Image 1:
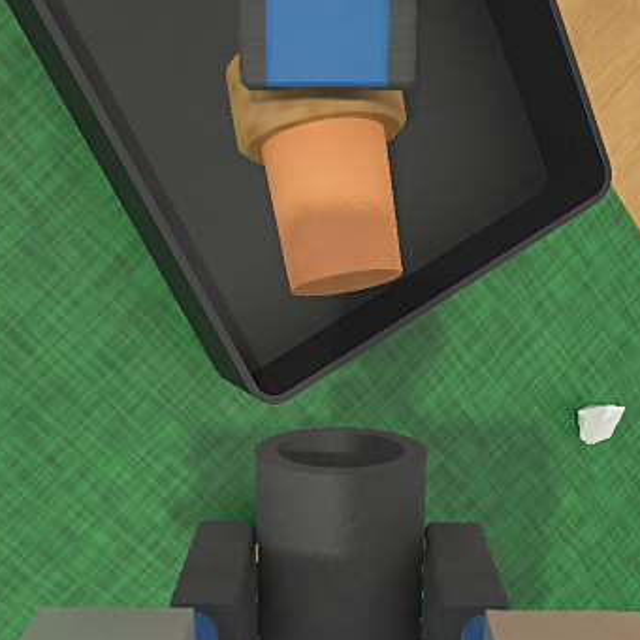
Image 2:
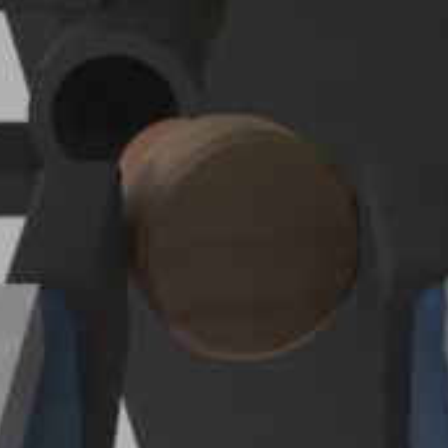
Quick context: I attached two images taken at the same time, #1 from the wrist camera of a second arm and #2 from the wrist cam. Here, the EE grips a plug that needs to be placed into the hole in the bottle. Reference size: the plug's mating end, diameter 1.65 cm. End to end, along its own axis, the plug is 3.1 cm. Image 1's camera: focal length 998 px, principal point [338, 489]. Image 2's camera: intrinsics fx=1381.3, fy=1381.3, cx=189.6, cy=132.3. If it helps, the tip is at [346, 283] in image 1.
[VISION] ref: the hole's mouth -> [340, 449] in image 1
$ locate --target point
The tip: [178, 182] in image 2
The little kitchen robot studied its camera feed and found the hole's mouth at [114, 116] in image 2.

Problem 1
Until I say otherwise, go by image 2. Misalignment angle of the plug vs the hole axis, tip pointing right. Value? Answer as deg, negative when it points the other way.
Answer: -14
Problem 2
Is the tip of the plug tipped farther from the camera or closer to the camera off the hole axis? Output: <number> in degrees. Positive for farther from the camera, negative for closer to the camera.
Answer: +13
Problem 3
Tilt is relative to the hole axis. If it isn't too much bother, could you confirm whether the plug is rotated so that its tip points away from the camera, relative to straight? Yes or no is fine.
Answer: Yes
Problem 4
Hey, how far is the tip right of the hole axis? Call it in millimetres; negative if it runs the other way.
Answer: +9.1
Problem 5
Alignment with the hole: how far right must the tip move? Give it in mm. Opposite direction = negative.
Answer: -9.1
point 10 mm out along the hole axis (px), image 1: [341, 375]
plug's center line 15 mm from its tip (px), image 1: [328, 173]
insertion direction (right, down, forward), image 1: [-0.01, 0.95, 0.31]
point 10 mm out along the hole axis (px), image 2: [108, 144]
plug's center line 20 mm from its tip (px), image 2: [224, 222]
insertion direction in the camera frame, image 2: [0.03, -0.36, 0.93]
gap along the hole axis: 20.9 mm
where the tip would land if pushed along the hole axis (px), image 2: [184, 119]
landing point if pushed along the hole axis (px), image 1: [345, 431]
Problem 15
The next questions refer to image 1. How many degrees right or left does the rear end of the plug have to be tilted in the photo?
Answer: 10° right.
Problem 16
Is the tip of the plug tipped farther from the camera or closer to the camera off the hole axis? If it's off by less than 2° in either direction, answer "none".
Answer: closer
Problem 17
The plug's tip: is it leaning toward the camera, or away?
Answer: toward
